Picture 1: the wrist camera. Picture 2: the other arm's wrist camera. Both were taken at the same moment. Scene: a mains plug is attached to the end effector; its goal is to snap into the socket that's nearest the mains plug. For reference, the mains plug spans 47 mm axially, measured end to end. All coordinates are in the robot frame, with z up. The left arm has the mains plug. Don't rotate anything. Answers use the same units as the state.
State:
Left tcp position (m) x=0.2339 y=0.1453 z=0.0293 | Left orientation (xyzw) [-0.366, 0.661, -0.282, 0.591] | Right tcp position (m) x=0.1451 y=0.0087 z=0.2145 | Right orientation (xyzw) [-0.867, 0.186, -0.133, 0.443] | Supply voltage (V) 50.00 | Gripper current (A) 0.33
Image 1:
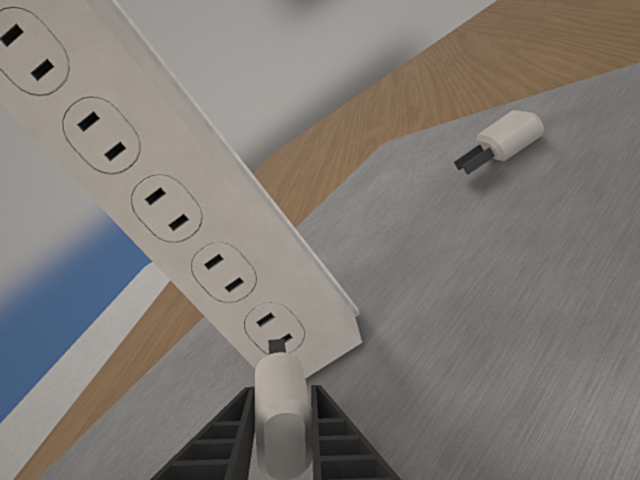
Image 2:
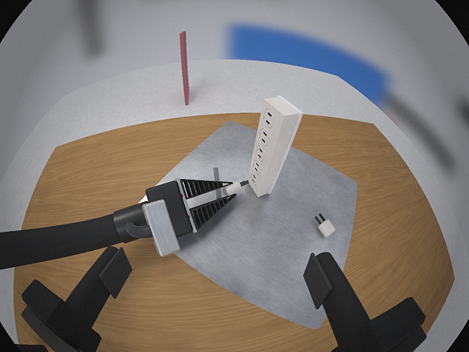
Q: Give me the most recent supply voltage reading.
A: 50.00 V

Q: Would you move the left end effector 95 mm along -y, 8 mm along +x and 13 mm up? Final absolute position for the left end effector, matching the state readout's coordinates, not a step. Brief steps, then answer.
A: Now at x=0.2339 y=0.1453 z=0.0293
Move by x=0.0080 y=-0.0950 z=0.0130
x: 0.2339 + 0.0080 = 0.2419
y: 0.1453 - 0.0950 = 0.0503
z: 0.0293 + 0.0130 = 0.0423
=> x=0.2419 y=0.0503 z=0.0423
